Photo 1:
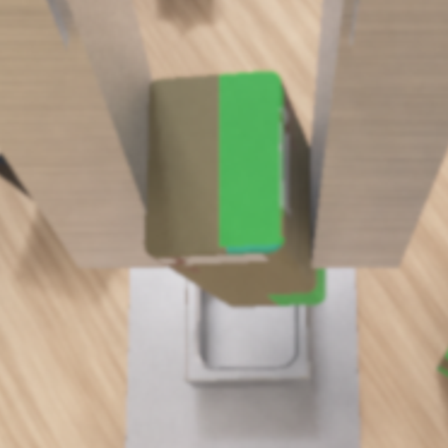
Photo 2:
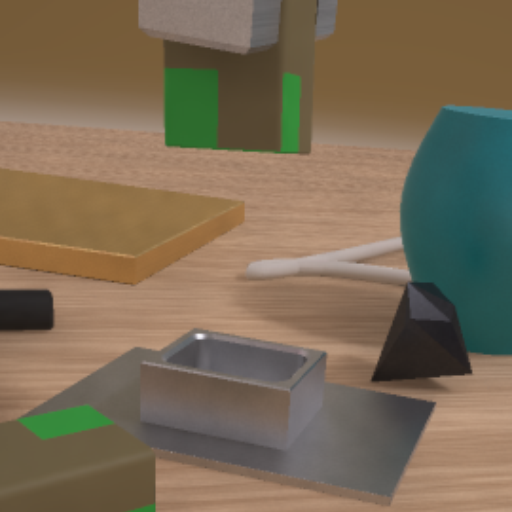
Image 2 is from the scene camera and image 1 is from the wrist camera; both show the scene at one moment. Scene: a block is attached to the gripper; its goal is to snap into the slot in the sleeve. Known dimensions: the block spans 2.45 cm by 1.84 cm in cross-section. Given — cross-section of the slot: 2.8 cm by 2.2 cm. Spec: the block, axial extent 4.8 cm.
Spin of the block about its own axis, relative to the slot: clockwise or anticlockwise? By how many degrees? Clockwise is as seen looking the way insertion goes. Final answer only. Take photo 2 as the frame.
0°
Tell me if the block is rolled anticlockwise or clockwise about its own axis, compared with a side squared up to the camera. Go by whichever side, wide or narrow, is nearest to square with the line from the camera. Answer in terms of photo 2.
Clockwise
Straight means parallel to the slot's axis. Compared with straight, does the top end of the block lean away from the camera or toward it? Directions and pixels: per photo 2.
away
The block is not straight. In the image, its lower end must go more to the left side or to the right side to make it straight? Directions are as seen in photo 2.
left
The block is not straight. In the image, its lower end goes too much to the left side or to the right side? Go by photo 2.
right
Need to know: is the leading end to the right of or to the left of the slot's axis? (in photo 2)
Left
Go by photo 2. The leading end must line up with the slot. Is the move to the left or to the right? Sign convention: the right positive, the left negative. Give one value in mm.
2
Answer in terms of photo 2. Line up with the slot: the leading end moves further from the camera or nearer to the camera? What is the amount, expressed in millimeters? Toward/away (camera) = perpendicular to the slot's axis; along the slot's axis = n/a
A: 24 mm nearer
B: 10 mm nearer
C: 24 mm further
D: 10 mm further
D
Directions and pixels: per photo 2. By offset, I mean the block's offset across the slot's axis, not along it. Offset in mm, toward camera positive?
10 mm
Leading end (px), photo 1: (274, 239)
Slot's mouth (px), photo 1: (246, 305)
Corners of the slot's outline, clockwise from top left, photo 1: (199, 248), (293, 245), (295, 365), (198, 366)
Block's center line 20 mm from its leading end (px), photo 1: (253, 213)
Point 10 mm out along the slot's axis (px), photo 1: (241, 295)
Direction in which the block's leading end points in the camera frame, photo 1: [0.17, 0.15, 0.97]
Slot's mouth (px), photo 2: (238, 356)
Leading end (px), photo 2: (239, 150)
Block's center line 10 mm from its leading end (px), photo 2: (240, 95)
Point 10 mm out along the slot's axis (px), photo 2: (240, 313)
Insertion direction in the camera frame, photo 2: [-0.10, 0.91, 0.41]
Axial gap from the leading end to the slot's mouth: 46 mm
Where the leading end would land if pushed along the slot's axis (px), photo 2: (229, 371)
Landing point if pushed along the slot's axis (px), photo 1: (290, 296)
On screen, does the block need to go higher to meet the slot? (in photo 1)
No
